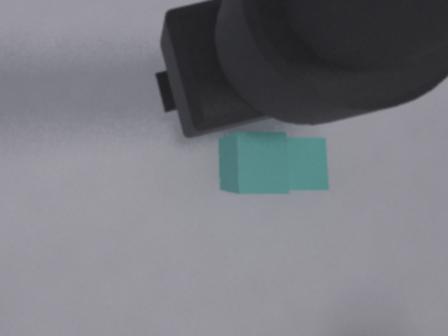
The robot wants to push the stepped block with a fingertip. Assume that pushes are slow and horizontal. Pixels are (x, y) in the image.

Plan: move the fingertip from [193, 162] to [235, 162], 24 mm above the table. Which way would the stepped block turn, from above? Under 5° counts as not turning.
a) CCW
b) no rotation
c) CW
b
